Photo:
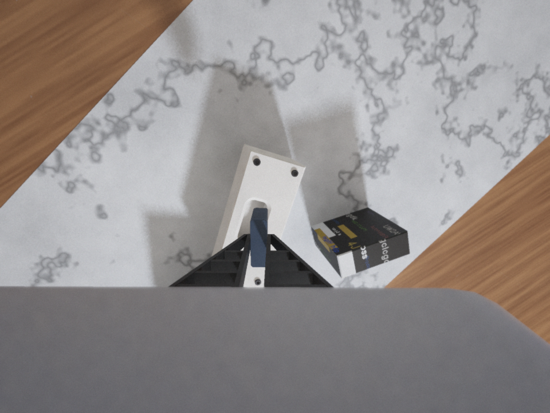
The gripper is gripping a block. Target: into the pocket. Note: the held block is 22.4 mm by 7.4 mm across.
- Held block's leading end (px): [260, 229]
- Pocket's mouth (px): [252, 223]
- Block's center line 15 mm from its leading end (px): [259, 239]
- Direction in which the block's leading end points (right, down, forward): [0.00, -0.25, 0.97]
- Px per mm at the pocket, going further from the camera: 1.6
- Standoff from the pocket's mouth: 24.2 mm
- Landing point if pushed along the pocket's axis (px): [254, 213]

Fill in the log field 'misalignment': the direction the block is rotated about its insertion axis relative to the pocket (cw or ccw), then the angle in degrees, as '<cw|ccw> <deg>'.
ccw 17

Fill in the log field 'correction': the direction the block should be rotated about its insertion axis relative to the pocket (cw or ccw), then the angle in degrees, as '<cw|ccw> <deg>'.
cw 17

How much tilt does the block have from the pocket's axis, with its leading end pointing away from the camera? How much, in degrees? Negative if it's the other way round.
7

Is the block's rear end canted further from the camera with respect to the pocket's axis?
No

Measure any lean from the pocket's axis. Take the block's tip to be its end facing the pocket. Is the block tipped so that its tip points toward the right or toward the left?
Its tip points toward the right.

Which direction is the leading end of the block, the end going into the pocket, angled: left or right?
right

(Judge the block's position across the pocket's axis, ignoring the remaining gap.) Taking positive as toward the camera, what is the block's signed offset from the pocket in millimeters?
+5.4 mm

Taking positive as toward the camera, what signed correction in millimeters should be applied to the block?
-5.4 mm
